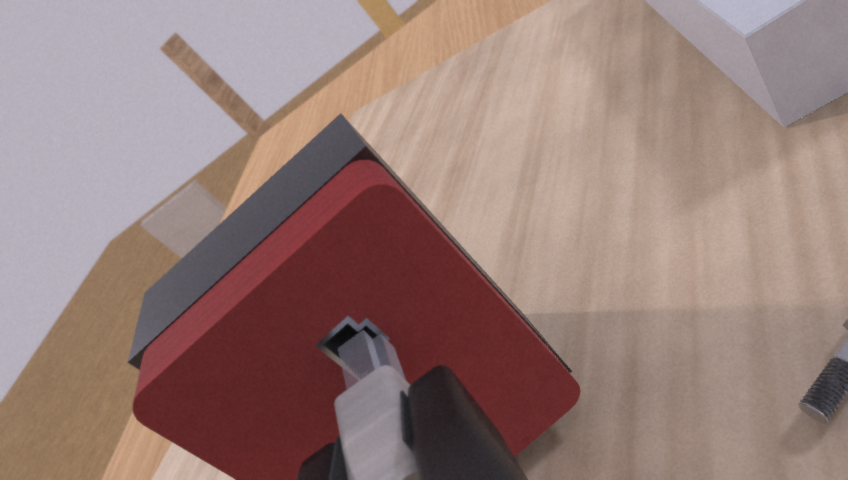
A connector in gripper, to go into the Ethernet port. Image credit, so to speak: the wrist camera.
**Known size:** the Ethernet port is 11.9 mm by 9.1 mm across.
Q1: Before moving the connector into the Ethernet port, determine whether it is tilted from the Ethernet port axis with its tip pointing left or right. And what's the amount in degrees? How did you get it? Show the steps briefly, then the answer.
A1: Tip at [366, 354]
30 mm back along its center line: [396, 459]
If it were straight, that would be at [402, 454]
The difference has a component of 7.4 px left
At about 5.98 px/mm, that's 7.4 / 5.98 = 1.2 mm
Its rear end leans asin(1.2 / 30) = 2° that way, so its tip points right
Final answer: 2° right
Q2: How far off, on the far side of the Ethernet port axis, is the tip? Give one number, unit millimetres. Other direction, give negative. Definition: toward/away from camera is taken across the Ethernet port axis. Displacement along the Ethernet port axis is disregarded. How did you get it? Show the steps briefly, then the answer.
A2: Tip at [366, 354], Ethernet port at [354, 349]
Gap along the axis ≈ 0.3 mm
Pushed straight in, it lands at [366, 354]
Its miss has a component of 8.4 px away from the camera
Scale that way ≈ 3.87 px/mm
Offset = 8.4 / 3.87 = 2.2 mm
Final answer: 2.2
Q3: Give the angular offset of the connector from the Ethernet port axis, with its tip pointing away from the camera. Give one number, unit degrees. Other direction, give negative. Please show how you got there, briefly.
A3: Tip at [366, 354]
30 mm back along its center line: [396, 459]
If it were straight, that would be at [402, 454]
The difference has a component of 2.7 px away from the camera
At about 4.33 px/mm, that's 2.7 / 4.33 = 0.6 mm
Its rear end leans asin(0.6 / 30) = 1° that way, so its tip points towards the camera
Final answer: -1
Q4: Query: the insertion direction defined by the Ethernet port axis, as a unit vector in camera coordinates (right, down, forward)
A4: [-0.28, -0.40, 0.87]
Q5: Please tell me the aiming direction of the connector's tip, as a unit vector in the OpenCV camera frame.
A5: [-0.25, -0.43, 0.87]
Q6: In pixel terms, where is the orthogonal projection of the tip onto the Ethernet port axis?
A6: [354, 350]
